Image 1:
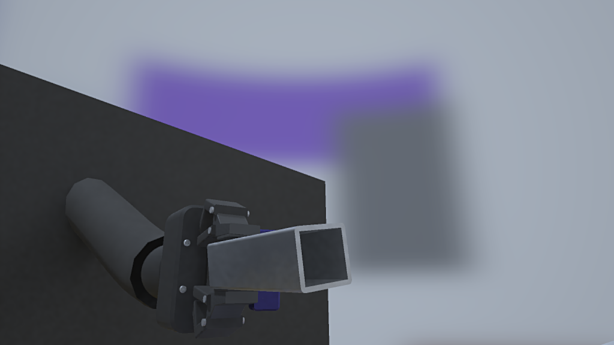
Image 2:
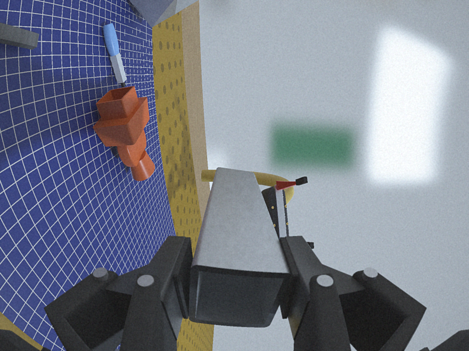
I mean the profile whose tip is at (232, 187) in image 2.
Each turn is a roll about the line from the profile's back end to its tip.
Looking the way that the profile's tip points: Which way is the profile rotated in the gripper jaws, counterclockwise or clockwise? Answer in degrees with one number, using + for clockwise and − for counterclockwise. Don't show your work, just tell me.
+9

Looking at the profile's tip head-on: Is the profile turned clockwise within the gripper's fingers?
No

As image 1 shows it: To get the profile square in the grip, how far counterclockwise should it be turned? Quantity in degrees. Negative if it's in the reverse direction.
-9
